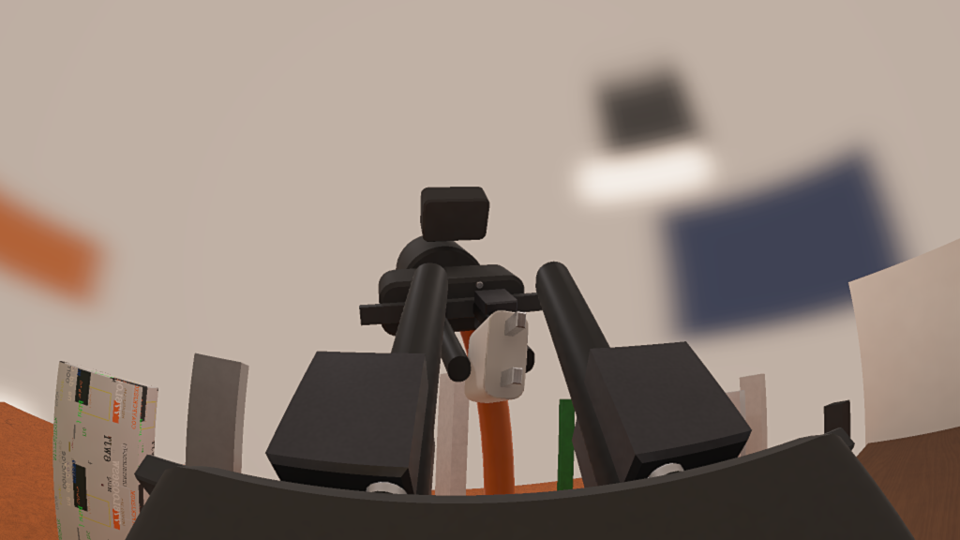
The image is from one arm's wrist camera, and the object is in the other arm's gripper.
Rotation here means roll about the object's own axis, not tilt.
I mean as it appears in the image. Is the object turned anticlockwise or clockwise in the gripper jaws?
Clockwise

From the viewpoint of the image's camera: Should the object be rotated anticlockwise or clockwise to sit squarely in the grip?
Anticlockwise

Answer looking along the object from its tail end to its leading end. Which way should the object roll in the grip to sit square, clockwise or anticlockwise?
Clockwise
